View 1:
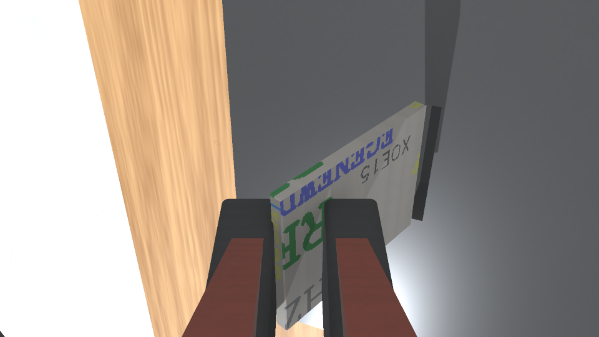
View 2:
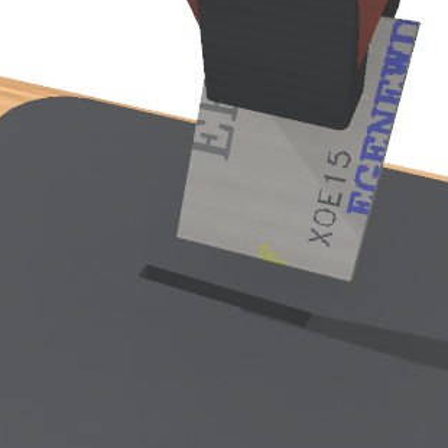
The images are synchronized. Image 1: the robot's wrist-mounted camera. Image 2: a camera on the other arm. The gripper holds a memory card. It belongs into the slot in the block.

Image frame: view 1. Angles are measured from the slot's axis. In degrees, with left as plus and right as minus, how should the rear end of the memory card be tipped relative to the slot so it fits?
-21.2°
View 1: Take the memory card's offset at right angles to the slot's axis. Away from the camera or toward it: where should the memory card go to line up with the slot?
Away from it
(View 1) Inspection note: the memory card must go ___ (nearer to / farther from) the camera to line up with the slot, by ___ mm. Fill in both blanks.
Farther from, 4.6 mm
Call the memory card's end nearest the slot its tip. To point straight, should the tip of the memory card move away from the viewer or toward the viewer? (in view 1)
away
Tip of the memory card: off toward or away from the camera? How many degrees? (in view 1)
Toward, 5.1°
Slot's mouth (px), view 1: x=423, y=166
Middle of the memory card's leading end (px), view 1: x=413, y=166
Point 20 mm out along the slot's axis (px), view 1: x=398, y=234
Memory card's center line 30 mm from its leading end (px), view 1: x=288, y=260
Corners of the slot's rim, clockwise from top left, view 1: x=423, y=104, x=441, y=107, x=422, y=221, x=406, y=217
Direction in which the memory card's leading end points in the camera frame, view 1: [0.68, -0.43, 0.59]
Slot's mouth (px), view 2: x=222, y=294
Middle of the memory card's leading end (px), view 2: x=262, y=257
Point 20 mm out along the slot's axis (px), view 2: x=233, y=176
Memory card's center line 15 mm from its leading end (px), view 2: x=286, y=147
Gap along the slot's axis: 7.8 mm
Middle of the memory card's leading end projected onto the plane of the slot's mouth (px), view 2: x=256, y=300
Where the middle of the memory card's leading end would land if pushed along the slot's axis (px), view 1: x=422, y=143
